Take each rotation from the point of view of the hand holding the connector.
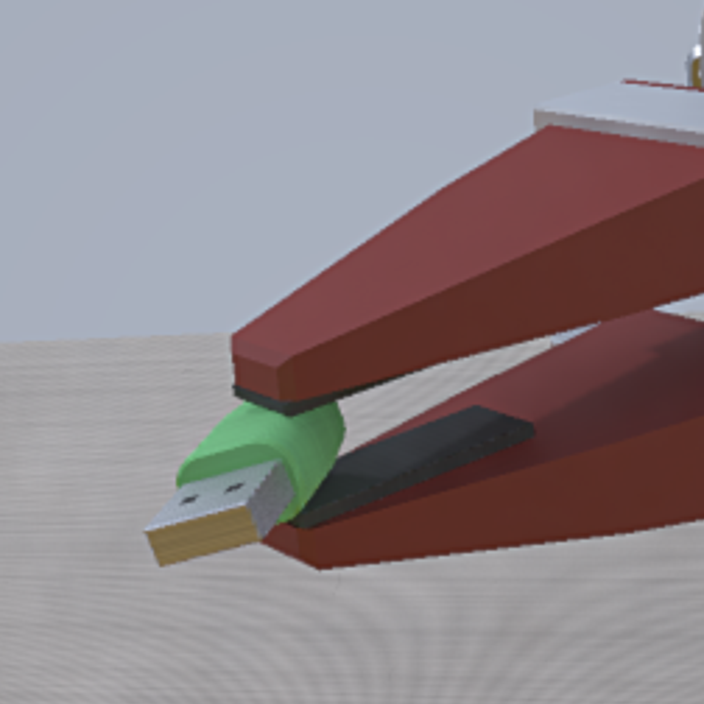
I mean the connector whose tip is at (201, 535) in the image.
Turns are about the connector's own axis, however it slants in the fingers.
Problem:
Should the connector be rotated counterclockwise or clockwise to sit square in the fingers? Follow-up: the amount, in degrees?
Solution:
15° counterclockwise
